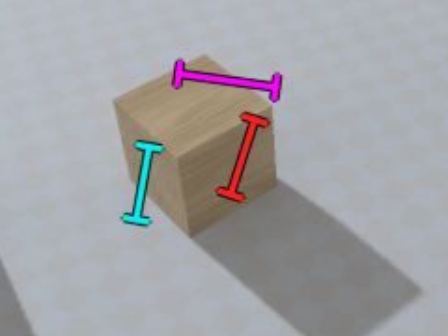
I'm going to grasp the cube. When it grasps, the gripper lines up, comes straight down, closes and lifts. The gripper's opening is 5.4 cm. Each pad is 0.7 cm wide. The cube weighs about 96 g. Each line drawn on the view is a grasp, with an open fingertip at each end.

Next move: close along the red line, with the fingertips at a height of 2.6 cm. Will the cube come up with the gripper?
No.
